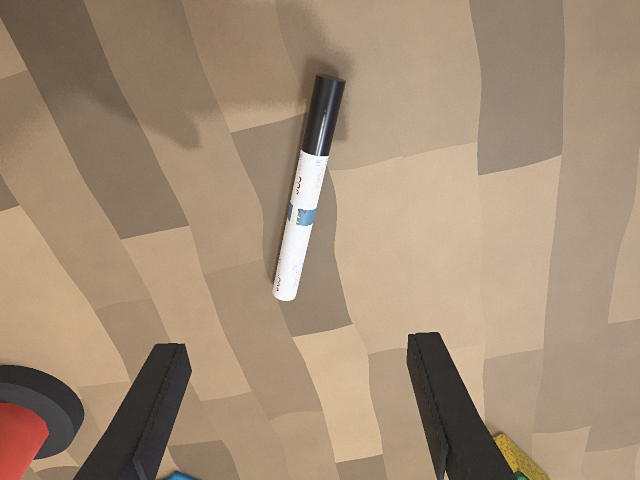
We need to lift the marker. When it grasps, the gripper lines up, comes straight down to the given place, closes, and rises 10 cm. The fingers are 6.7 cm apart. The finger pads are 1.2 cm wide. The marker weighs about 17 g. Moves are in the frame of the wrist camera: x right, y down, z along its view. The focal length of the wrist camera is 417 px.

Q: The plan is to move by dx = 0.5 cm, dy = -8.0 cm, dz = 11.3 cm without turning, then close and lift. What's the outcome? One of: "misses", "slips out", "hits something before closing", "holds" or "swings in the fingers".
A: holds

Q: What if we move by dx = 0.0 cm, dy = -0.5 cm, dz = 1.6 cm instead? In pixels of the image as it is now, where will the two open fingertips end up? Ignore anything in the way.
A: (203, 330) and (397, 321)

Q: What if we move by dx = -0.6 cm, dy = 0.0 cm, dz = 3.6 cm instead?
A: (202, 331) and (371, 323)

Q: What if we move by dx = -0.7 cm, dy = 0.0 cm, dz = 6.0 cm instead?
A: (216, 319) and (364, 313)

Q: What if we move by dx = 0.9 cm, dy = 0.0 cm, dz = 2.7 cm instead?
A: (236, 336) and (416, 328)
